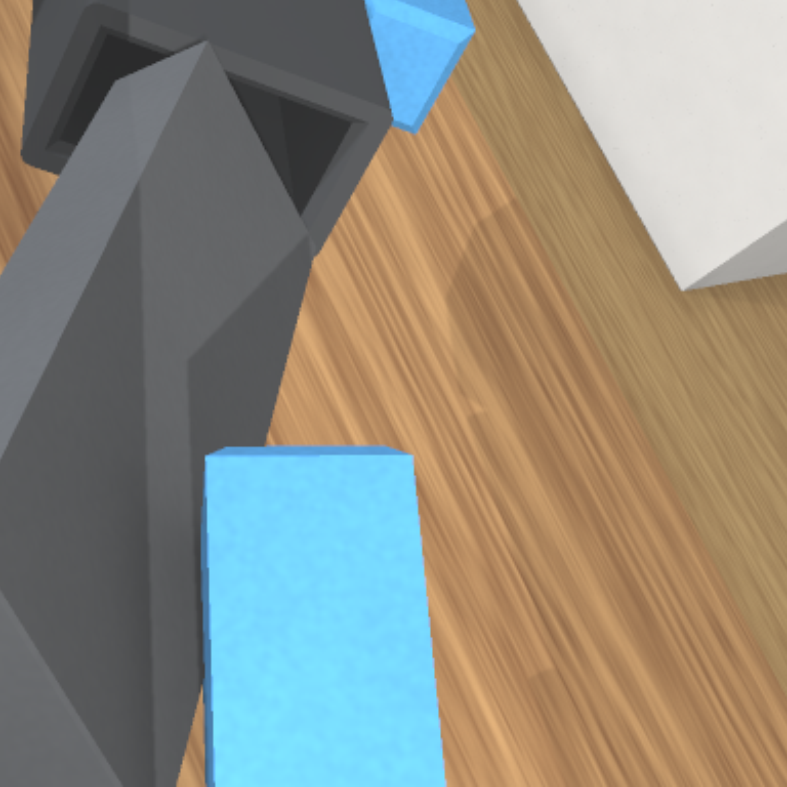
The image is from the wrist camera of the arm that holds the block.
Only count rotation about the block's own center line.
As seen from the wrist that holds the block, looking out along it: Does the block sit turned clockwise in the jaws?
no

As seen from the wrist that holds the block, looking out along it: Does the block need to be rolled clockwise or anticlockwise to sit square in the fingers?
clockwise

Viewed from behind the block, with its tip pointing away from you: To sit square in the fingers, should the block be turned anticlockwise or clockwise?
clockwise
